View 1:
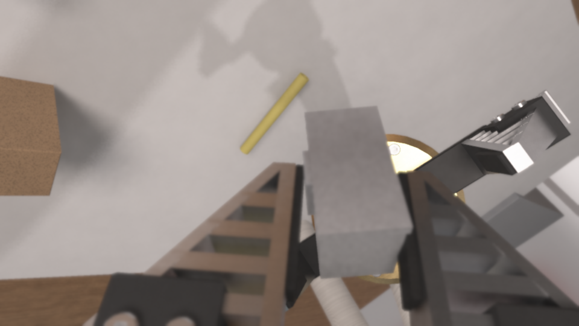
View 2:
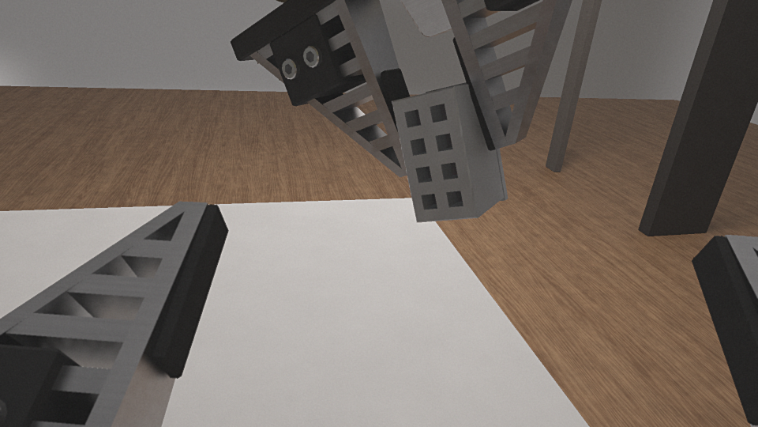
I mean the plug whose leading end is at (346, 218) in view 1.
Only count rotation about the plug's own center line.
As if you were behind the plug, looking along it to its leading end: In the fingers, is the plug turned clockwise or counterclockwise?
counterclockwise
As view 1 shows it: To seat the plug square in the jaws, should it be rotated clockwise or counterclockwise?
clockwise
